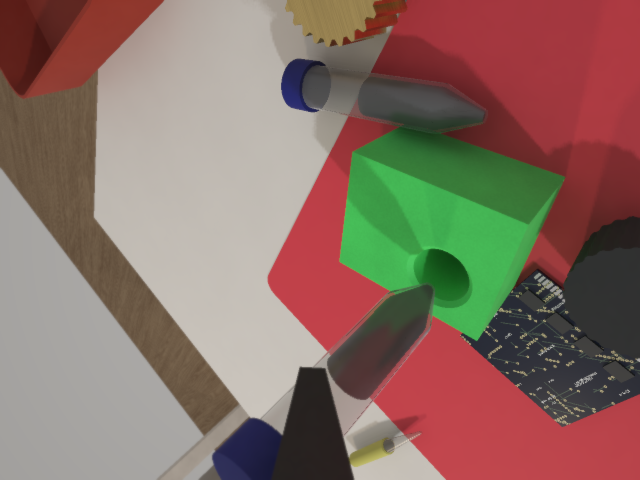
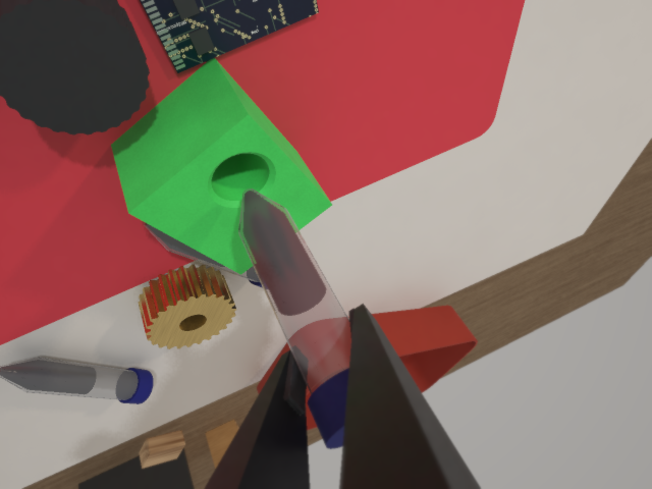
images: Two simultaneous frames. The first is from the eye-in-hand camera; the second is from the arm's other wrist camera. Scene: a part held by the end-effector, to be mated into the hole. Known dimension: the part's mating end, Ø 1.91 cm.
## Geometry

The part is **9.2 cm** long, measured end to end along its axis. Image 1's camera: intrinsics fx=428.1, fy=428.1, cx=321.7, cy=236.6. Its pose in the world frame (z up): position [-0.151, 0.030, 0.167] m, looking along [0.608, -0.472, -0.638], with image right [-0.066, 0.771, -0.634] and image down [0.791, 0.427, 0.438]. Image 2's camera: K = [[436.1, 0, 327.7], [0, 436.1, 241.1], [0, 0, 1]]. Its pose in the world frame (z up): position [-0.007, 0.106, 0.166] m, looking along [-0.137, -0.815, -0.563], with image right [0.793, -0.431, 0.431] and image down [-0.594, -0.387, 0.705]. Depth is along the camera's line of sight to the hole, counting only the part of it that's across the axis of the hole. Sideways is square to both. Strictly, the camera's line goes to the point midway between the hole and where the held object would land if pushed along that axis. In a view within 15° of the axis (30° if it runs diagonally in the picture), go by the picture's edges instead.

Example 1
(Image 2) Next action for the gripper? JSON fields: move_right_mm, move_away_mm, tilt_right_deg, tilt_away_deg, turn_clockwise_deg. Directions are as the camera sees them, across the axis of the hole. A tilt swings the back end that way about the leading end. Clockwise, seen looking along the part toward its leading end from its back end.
{"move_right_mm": 0.0, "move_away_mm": 0.2, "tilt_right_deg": 0, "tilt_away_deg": 0, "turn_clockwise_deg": 0}
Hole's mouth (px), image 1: (437, 277)
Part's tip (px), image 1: (429, 288)
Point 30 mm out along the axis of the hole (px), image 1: (396, 322)
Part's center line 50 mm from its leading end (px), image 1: (349, 375)
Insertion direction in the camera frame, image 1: [0.63, -0.44, 0.64]
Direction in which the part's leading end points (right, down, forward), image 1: [0.63, -0.44, 0.64]
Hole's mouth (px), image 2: (242, 181)
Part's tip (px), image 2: (248, 193)
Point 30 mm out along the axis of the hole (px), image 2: (270, 236)
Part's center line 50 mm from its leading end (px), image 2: (301, 297)
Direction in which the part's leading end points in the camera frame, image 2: [-0.43, -0.70, 0.57]
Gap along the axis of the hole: 0.0074 m
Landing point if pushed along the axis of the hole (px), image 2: (242, 181)
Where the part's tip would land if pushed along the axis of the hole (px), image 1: (438, 278)
